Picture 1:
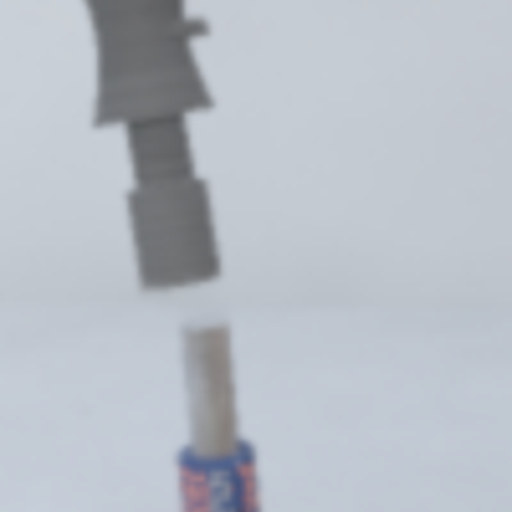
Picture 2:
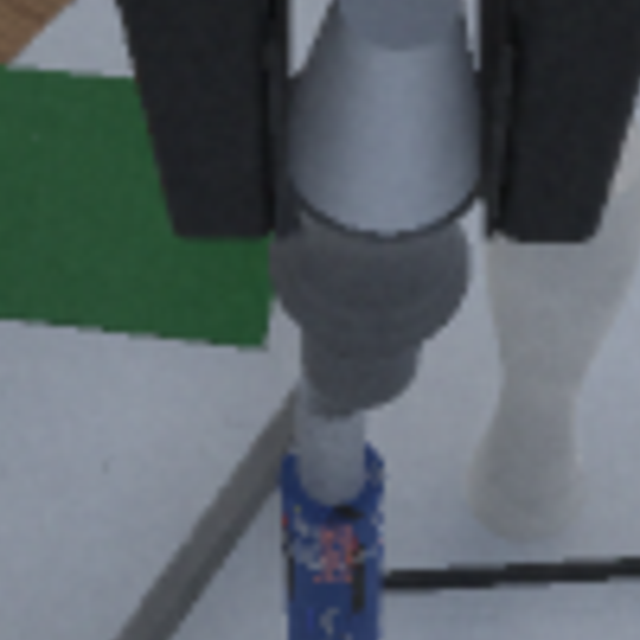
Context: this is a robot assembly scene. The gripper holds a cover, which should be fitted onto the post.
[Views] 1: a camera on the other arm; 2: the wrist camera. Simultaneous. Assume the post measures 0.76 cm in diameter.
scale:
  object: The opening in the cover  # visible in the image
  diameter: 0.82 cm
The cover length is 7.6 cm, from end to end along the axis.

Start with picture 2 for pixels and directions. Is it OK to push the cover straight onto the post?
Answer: Not yet. Swing the cover's back end 9° to the far side, pivoting on its lower end. Move the cover 0.0029 m left. Then guide it straight on.
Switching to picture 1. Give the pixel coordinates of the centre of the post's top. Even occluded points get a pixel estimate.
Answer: (203, 322)
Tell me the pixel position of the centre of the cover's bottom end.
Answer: (181, 282)
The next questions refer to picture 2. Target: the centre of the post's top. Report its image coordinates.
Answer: (331, 389)
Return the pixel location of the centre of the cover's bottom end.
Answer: (359, 353)
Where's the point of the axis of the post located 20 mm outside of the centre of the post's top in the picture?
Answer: (330, 292)
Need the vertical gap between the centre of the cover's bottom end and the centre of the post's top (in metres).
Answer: 0.0068 m
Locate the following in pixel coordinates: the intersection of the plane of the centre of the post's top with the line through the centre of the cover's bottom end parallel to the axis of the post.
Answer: (359, 385)
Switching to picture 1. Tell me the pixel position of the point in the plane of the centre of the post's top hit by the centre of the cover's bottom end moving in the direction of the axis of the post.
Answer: (186, 325)
